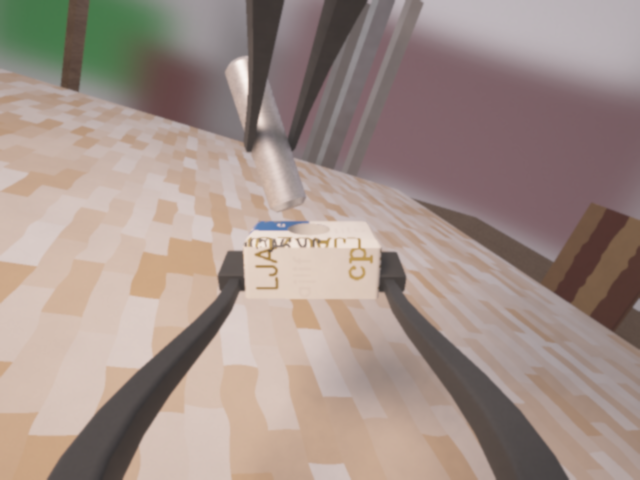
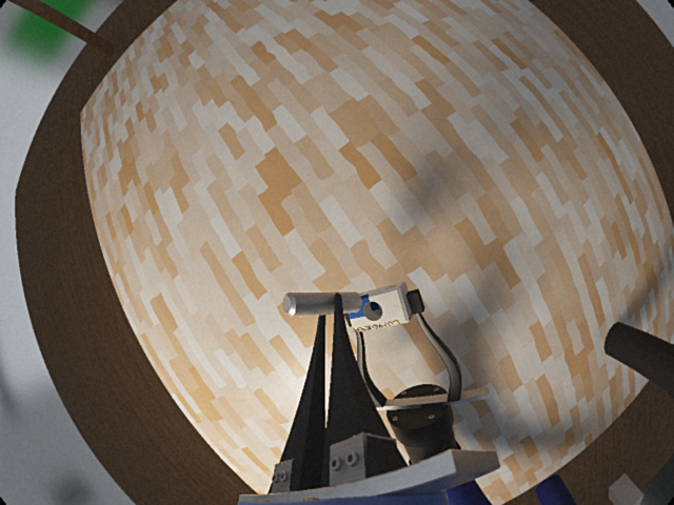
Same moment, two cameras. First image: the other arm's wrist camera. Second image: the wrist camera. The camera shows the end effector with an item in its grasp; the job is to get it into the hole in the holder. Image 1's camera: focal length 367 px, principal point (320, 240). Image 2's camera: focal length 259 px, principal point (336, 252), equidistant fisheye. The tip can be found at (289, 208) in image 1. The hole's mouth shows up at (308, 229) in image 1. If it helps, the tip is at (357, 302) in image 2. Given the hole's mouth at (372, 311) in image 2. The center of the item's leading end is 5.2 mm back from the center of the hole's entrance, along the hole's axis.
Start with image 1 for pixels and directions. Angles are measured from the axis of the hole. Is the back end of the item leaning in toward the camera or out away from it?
away

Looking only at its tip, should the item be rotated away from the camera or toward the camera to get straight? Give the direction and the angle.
Away from the camera, 17°

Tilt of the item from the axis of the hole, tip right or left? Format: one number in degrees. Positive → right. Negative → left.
+18

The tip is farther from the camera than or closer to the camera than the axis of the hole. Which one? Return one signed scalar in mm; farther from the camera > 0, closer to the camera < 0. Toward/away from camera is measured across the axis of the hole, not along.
+10.3

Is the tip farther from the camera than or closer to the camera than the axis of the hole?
Farther
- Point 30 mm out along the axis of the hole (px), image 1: (309, 141)
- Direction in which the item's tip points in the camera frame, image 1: [0.31, 0.95, 0.03]
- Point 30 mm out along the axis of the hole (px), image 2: (355, 324)
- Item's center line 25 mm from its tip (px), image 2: (329, 303)
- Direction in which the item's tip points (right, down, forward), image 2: [0.77, 0.09, 0.63]
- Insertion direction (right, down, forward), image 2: [0.47, -0.08, 0.88]
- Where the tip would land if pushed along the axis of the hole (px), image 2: (359, 300)
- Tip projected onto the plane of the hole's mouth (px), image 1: (290, 221)

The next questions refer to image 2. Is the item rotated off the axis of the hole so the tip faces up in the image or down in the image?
Down

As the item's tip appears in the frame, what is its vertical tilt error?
Tip tilted down
